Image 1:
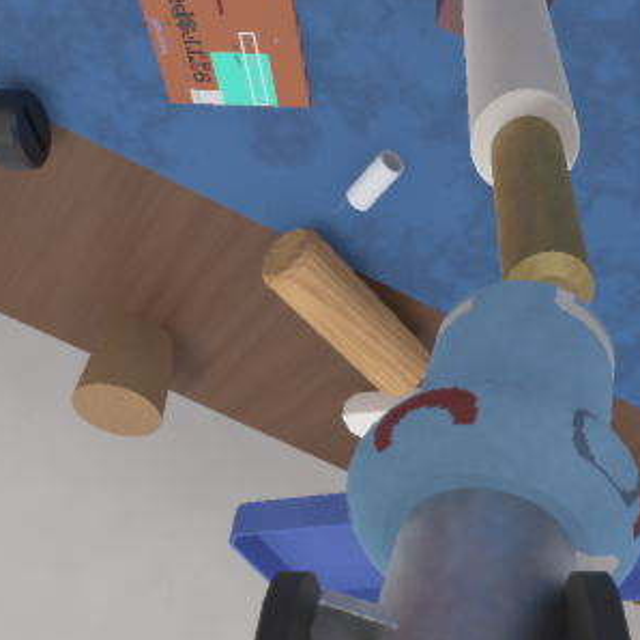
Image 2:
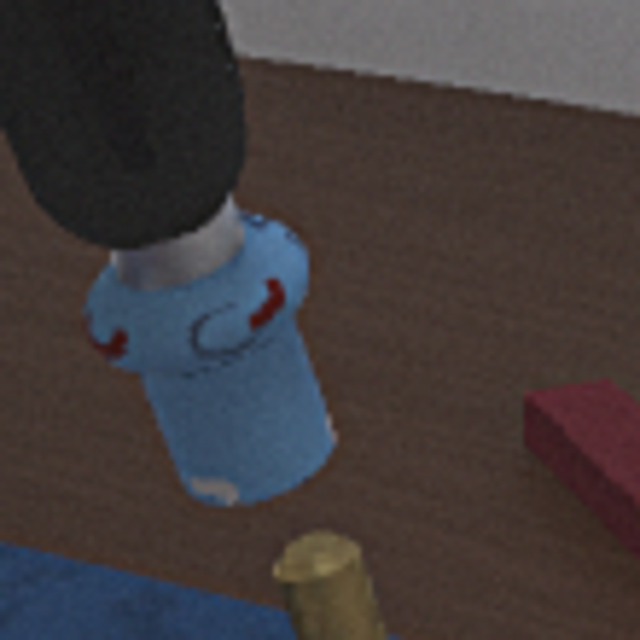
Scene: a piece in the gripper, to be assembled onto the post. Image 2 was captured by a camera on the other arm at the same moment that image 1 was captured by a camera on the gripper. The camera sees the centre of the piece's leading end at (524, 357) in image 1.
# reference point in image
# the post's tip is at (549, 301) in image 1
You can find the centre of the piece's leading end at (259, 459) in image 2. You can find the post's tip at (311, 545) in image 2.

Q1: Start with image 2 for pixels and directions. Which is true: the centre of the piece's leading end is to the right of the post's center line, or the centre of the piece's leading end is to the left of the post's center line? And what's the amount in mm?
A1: Left, 2.6 mm
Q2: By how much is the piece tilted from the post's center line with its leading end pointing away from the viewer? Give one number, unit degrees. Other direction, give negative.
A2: 10
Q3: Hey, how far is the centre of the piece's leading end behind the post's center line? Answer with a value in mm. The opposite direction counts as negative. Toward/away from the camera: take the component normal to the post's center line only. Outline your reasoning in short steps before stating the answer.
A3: Image 2: leading end at (259, 459), post at (311, 545)
Image 1: leading end at (524, 357), post at (549, 301)
Let g be the gap along the axis, d the offset away from image 2's camera, and s the offset to the right in image 2
s ≈ -2.6 mm
In image 2 it looks 11.6 mm out along the axis: 0.92 g + 0.38 d = 11.6
In image 1 it looks -3.6 mm across the axis (right is positive): 0.99 d - 0.12 s = -3.6
Solving: g = 14.2 mm, d = -4.0 mm
Final answer: -4.0
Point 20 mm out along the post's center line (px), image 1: (566, 408)
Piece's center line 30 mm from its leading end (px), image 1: (482, 568)
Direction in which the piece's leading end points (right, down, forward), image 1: [0.18, -0.67, 0.72]
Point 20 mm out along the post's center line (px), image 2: (260, 397)
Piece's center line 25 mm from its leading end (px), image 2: (191, 279)
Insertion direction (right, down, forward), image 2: [0.34, 0.86, 0.39]
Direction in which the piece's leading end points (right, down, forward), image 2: [0.34, 0.77, 0.54]
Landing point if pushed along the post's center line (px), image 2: (295, 563)
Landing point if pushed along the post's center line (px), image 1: (516, 285)
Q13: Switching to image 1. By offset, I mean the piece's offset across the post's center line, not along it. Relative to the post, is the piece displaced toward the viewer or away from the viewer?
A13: Toward the viewer
